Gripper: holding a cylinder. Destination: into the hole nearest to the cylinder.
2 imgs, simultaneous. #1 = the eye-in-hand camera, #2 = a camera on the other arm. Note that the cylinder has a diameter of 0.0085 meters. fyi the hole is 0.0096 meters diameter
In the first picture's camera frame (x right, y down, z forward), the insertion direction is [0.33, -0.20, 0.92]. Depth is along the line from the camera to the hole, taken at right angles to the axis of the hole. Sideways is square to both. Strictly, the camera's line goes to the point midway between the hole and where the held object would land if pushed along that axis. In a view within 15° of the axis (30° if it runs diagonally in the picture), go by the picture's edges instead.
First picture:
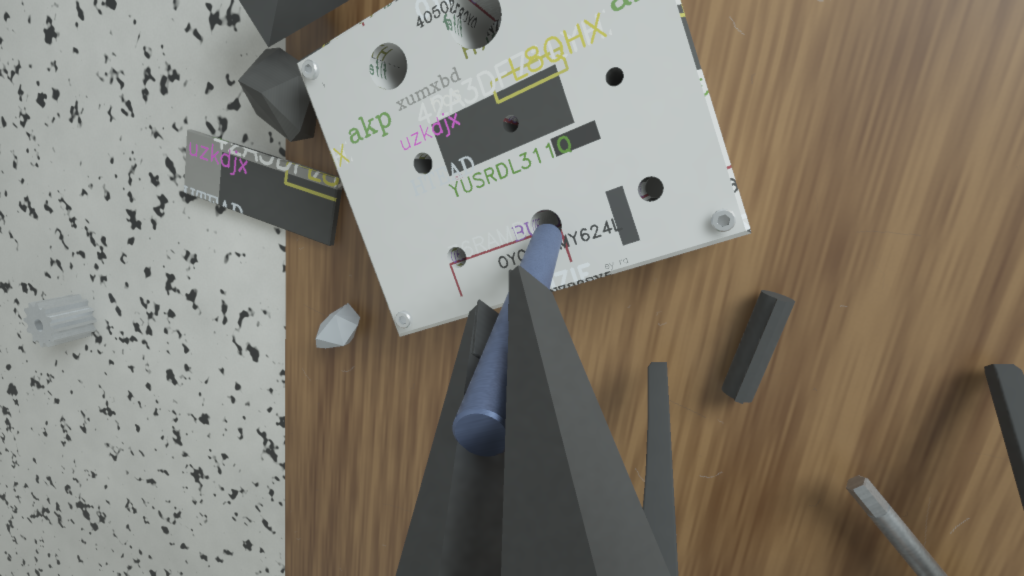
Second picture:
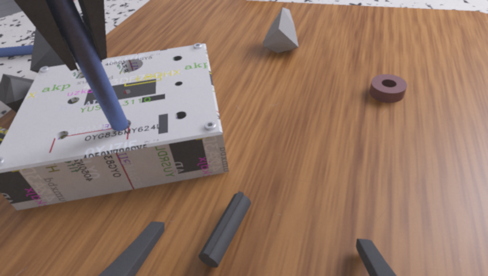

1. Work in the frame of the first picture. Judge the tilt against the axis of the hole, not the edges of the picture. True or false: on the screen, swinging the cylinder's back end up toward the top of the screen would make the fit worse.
False

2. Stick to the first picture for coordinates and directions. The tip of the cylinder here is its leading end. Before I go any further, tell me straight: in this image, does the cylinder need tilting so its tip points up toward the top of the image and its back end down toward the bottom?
No

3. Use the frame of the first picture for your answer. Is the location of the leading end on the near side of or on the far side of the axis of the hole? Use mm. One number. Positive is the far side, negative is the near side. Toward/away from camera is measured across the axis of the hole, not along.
-0.1

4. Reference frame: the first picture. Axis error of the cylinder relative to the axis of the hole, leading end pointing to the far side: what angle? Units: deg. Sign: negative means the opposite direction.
3

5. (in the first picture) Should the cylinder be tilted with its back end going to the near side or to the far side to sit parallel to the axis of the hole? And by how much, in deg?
Far side, 3°
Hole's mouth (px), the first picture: (545, 226)
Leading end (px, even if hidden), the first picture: (547, 237)
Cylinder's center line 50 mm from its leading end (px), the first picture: (518, 324)
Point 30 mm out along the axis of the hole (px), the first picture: (511, 237)
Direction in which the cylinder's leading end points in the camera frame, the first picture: [0.18, -0.42, 0.89]
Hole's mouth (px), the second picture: (121, 125)
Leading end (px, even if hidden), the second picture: (119, 124)
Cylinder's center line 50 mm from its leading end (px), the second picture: (83, 50)
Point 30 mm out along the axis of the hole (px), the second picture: (100, 76)
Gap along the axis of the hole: 2.9 mm
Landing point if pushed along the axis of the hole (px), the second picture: (121, 129)
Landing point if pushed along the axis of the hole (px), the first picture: (550, 236)

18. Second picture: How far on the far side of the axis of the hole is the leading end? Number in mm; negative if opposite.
-3.1
